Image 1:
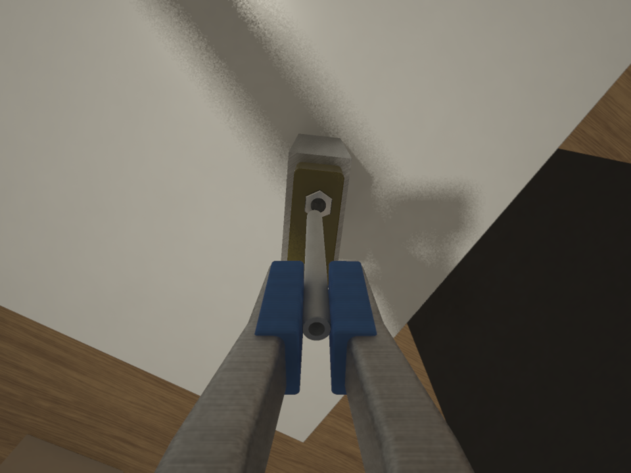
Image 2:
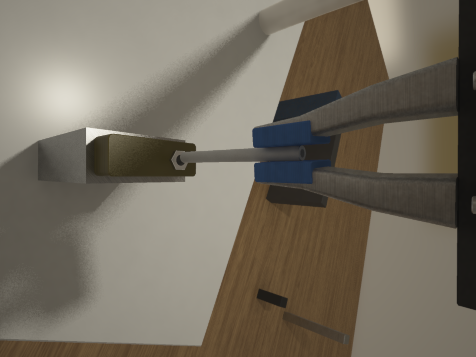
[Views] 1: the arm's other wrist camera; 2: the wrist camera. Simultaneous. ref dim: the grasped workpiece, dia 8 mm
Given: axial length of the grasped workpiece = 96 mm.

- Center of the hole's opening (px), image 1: (318, 205)
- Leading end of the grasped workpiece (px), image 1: (314, 217)
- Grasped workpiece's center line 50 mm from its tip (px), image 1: (315, 257)
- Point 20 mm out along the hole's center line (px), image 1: (318, 217)
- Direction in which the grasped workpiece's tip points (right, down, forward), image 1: [-0.03, -0.36, 0.93]
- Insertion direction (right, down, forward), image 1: [-0.02, -0.36, 0.93]
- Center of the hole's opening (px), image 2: (180, 160)
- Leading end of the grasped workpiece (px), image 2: (184, 157)
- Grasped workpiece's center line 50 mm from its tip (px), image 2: (234, 155)
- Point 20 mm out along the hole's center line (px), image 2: (197, 159)
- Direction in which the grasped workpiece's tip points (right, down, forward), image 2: [-0.77, -0.02, 0.64]
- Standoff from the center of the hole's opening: 0.009 m
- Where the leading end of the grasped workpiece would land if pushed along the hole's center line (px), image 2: (176, 157)
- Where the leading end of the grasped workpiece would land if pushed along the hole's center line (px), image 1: (314, 211)
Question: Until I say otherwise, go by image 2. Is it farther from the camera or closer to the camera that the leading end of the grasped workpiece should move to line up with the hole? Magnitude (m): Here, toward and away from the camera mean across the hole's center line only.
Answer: Farther, 0.004 m
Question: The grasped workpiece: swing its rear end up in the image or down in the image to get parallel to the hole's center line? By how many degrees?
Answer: Up, 1°
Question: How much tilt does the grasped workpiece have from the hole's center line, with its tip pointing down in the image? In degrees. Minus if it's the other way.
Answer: -1
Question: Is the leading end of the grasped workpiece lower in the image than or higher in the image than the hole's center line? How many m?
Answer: Higher, 0.002 m
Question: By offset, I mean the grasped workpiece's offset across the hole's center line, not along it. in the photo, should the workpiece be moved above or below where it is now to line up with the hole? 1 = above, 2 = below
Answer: 2
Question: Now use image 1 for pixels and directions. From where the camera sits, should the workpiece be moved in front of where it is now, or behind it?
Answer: in front
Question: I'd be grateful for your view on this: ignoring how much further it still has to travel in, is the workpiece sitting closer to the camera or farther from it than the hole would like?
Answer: farther
